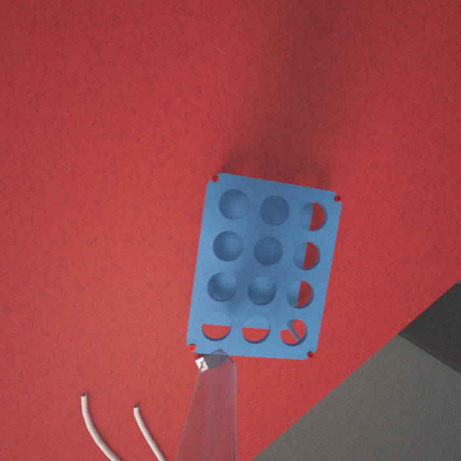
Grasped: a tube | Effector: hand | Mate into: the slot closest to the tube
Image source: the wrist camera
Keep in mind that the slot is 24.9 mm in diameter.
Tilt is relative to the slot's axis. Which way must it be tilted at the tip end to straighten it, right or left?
left
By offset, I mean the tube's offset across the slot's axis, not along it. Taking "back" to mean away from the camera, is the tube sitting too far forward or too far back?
too far back
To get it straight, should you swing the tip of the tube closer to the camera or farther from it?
closer
